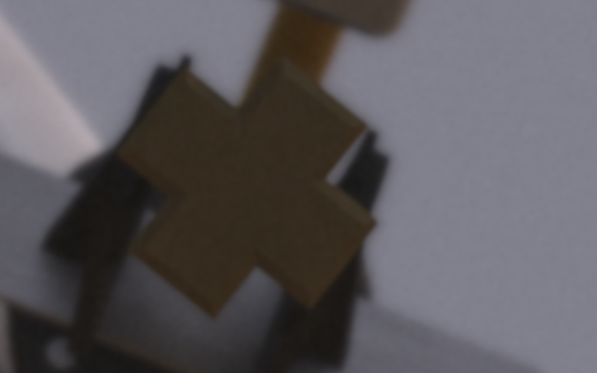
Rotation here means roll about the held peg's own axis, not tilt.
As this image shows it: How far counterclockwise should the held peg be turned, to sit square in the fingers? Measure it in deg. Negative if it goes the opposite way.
17
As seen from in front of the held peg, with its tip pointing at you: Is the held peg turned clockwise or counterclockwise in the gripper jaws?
clockwise
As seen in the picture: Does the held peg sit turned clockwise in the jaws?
yes
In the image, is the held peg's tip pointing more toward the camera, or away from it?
toward
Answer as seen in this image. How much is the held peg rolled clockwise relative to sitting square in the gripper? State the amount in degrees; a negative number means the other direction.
17
